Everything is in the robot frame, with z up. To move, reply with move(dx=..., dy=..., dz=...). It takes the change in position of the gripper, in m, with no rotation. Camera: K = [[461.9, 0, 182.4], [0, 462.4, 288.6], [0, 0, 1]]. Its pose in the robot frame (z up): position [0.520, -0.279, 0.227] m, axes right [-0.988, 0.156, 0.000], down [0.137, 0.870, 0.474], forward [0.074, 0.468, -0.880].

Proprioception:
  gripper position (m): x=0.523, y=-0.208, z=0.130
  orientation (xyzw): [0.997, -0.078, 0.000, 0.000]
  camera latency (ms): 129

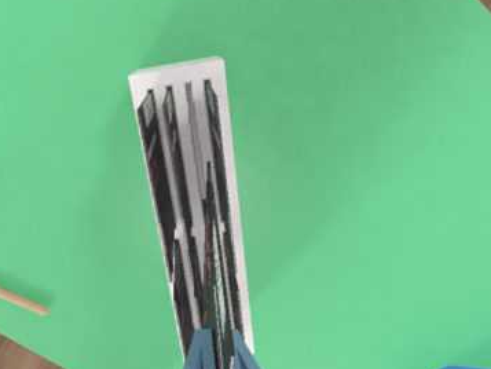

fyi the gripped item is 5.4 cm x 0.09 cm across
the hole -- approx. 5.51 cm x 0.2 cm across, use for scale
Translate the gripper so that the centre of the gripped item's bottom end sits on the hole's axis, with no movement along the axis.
move(dx=-0.001, dy=-0.019, dz=0.000)
